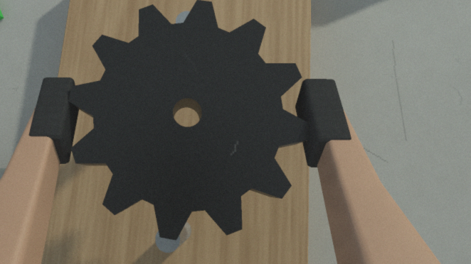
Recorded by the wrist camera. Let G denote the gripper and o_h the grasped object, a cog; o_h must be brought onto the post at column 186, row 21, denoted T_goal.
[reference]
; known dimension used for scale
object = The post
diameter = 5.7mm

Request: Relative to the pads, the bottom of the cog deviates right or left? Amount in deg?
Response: 0 deg

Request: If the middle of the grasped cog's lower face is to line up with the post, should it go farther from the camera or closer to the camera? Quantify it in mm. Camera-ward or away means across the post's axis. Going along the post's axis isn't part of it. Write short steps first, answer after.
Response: Bottom at [186, 120], post at [186, 21]
Gap along the axis ≈ 5.5 mm
Pushed straight on, it lands at [188, 123]
Its miss has a component of 98.2 px closer to the camera
Scale that way ≈ 3.84 px/mm
Offset = 98.2 / 3.84 = 25.6 mm
Final answer: farther, 25.6 mm

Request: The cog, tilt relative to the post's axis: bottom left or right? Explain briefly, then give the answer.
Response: Bottom at [186, 120]
10 mm back along its center line: [187, 114]
If it were straight, that would be at [182, 112]
The difference has a component of 4.1 px right
At about 4.73 px/mm, that's 4.1 / 4.73 = 0.9 mm
Its tail end leans asin(0.9 / 10) = 5° that way, so its bottom points left
Final answer: left

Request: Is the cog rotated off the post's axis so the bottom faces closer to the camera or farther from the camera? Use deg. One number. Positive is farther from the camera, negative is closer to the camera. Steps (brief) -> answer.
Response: Bottom at [186, 120]
10 mm back along its center line: [187, 114]
If it were straight, that would be at [182, 112]
The difference has a component of 2.8 px closer to the camera
At about 4.67 px/mm, that's 2.8 / 4.67 = 0.6 mm
Its tail end leans asin(0.6 / 10) = 3° that way, so its bottom points farther from the camera
Final answer: 3

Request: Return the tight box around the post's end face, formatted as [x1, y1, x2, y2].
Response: [175, 11, 197, 31]

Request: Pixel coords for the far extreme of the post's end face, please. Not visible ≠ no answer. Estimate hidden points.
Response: [183, 11]

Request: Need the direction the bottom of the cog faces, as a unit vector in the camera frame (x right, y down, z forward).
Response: [0.04, 0.25, 0.97]

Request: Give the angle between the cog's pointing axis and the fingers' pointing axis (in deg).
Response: 61 deg
